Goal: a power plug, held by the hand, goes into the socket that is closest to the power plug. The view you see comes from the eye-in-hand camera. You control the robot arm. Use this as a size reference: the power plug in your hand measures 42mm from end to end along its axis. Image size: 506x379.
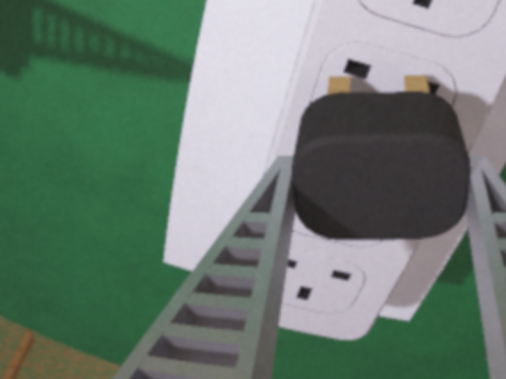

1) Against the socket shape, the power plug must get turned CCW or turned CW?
CW
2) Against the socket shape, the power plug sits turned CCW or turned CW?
CCW
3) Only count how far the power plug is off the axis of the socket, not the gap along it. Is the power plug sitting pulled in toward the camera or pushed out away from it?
Pulled in toward the camera, 1.3 mm.
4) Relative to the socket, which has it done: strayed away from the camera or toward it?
toward
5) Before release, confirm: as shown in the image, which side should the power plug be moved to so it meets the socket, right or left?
Right
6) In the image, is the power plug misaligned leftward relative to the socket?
Yes
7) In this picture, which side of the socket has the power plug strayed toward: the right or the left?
It has strayed toward the left.
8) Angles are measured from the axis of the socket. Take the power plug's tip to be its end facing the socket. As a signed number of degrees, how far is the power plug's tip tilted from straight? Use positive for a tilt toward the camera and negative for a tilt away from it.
-3.4°
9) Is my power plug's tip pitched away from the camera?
Yes.
